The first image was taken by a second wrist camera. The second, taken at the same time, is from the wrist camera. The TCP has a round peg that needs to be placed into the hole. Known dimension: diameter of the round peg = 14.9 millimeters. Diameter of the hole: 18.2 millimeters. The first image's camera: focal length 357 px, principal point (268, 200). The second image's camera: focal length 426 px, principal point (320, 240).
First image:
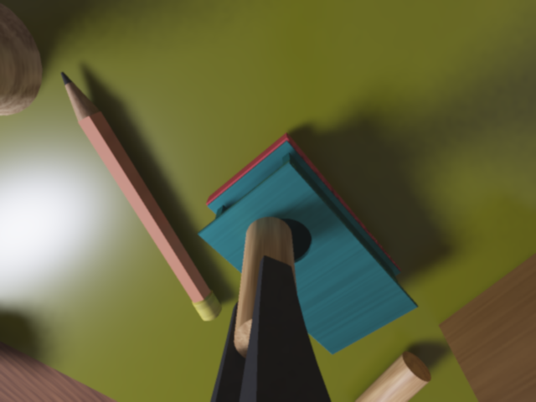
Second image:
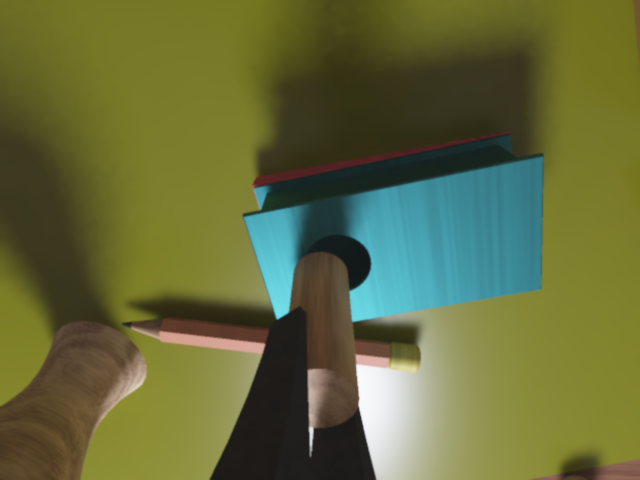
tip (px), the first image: (268, 236)
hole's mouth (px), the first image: (284, 242)
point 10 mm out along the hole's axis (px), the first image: (285, 260)
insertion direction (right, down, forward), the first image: [0.01, -0.45, 0.89]
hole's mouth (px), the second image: (337, 265)
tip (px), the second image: (320, 276)
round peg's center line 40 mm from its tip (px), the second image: (319, 388)
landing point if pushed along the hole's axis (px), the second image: (320, 275)
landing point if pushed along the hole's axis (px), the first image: (268, 236)
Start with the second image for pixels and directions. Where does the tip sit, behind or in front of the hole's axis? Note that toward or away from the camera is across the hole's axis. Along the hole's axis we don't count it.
behind
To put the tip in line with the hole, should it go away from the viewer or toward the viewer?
toward
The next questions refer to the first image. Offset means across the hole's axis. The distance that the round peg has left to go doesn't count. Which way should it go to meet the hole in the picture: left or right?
Right
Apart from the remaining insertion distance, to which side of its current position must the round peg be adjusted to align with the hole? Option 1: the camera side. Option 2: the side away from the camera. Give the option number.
2
